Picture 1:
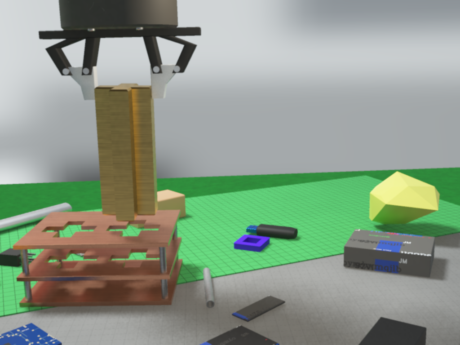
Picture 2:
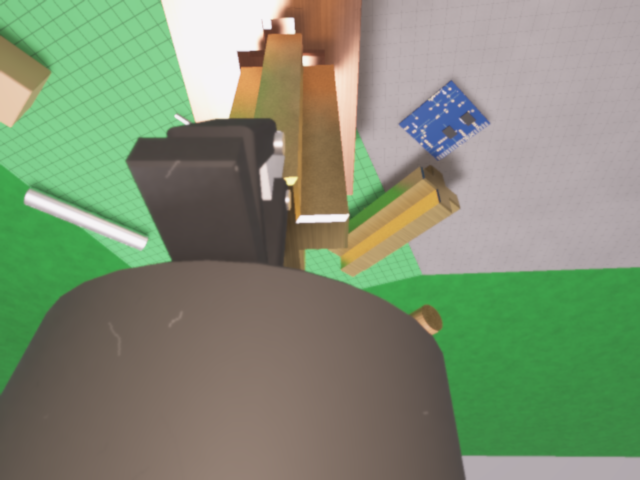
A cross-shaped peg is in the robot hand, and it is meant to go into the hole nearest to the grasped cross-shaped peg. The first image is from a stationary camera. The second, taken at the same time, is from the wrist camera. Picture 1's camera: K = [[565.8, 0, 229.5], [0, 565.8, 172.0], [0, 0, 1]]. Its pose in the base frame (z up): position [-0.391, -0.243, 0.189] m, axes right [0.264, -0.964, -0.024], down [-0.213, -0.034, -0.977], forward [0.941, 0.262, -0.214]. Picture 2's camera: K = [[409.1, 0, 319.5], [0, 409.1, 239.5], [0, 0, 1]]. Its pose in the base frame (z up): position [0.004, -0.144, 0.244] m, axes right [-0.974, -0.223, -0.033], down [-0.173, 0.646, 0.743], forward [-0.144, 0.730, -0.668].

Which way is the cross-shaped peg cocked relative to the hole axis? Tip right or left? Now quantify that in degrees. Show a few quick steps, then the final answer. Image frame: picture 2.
Tip at [288, 80]
50 mm back along its center line: [284, 141]
If it were straight, that would be at [277, 143]
The difference has a component of 6.1 px right
At about 2.67 px/mm, that's 6.1 / 2.67 = 2.3 mm
Its back end leans asin(2.3 / 50) = 3° that way, so its tip points left
Answer: Left, 3°

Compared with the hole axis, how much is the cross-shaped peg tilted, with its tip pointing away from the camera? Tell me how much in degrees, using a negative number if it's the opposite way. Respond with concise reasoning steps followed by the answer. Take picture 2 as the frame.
If it were straight, the cross-shaped peg would be seen about 27° from end-on
It's seen about 25° from end-on
Its back end leans 27 - 25 = 2° towards the camera, so its tip points away from the camera
Answer: 2

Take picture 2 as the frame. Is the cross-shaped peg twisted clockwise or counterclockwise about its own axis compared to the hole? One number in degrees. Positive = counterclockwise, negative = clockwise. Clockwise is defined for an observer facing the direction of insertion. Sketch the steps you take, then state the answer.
Across its tip, its midline runs from [246, 81] to [331, 78]
Matched to the hole, that would run from [246, 81] to [331, 78]
So it's rolled about 0°
Answer: 0

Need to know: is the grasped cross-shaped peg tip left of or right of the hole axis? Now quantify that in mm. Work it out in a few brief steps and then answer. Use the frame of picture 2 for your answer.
Tip at [288, 80], hole at [281, 65]
Gap along the axis ≈ 13.9 mm
Pushed straight in, it lands at [291, 66]
Its miss has a component of 9.8 px right
Scale that way ≈ 2.1 px/mm
Offset = 9.8 / 2.1 = 4.7 mm
Answer: Right, 4.7 mm

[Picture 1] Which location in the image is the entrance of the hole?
[133, 227]

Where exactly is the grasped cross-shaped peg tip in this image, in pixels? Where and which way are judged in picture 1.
[130, 212]

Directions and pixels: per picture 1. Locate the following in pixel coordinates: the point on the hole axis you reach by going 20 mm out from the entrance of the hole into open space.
[132, 203]

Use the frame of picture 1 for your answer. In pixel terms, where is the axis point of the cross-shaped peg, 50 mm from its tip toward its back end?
[127, 151]

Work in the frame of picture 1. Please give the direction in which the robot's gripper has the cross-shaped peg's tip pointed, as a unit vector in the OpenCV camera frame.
[0.00, 0.96, 0.27]

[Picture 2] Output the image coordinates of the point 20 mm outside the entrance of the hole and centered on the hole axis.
[277, 85]

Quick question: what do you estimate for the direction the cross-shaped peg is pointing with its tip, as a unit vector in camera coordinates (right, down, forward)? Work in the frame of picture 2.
[-0.02, -0.73, 0.69]

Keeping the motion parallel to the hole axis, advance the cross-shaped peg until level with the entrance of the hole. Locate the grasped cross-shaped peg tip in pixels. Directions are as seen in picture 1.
[131, 229]

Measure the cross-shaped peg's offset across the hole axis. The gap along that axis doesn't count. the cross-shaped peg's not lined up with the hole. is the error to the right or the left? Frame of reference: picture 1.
to the left
